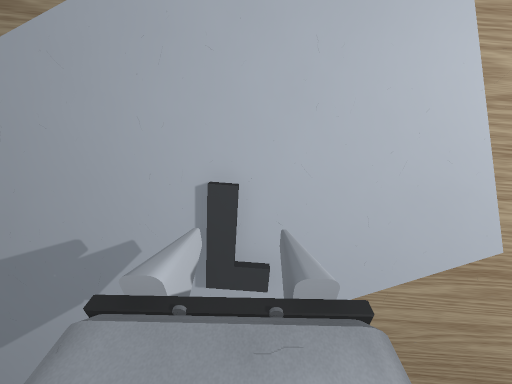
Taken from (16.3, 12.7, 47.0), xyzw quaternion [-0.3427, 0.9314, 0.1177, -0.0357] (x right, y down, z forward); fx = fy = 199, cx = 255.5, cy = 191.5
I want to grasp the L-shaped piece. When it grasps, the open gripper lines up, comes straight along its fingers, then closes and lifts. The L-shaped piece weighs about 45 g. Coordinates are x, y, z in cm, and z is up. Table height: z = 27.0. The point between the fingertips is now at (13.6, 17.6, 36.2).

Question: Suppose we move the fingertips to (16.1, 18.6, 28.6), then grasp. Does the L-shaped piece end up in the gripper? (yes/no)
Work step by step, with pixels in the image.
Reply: Open fingertips: (195, 191) and (245, 192)
Their height above the table: 1.6 cm
Way in: clear.
Between the pads: nothing. They close 0.4 cm short of it.
Answer: no

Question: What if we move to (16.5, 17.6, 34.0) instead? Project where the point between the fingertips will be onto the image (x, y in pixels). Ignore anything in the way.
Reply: (210, 196)

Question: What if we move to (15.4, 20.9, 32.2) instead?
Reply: (201, 229)
